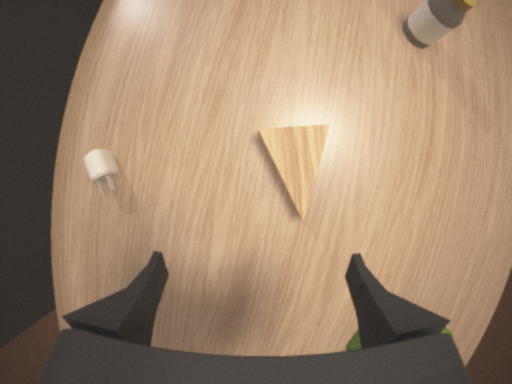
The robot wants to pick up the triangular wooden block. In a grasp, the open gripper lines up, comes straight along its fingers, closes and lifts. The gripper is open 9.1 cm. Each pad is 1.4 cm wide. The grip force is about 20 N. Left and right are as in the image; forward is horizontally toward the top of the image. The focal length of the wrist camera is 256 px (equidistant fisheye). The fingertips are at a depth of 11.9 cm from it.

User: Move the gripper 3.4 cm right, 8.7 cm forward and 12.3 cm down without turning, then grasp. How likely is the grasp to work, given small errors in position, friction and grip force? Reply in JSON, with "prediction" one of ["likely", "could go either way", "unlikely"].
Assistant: {"prediction": "could go either way"}
